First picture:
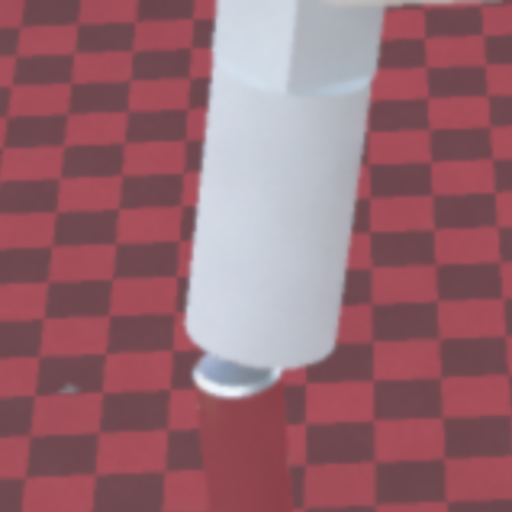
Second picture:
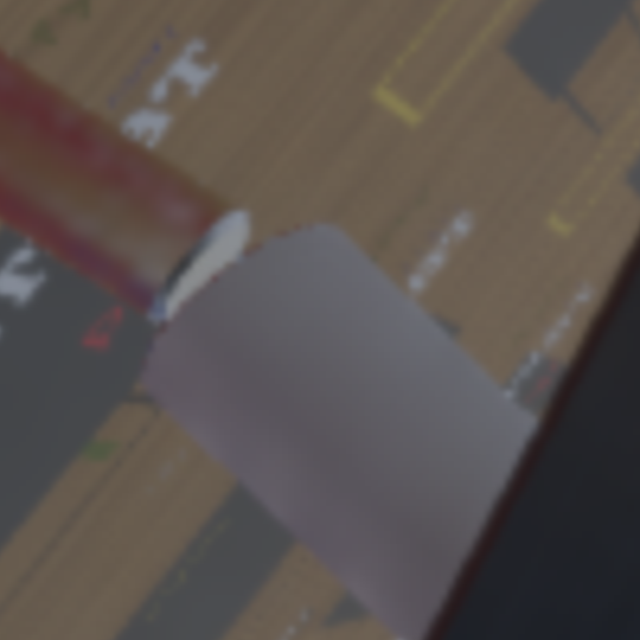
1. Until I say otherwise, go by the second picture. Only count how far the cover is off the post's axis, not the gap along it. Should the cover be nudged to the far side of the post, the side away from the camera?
Yes
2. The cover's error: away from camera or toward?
Toward the camera.
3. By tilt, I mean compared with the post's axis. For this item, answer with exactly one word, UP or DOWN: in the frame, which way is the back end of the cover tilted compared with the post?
DOWN
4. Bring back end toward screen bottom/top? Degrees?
Toward screen top, 10°
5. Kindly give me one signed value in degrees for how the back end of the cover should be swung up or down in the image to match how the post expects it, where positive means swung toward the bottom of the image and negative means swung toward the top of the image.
-10°
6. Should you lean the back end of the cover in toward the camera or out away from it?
away
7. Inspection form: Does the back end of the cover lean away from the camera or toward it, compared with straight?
The back end leans 8° toward the camera.
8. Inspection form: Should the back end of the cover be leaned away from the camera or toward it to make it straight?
The back end should be leaned 8° away from the camera.
